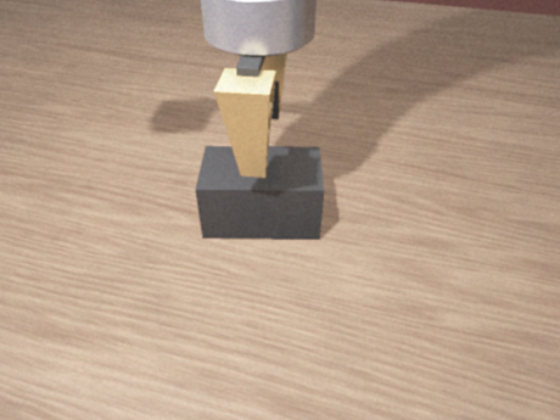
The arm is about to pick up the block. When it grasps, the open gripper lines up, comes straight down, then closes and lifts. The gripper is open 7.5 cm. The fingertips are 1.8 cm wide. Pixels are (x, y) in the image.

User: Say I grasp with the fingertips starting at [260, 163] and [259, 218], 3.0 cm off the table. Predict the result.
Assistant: It's held firmly, and lifts cleanly.
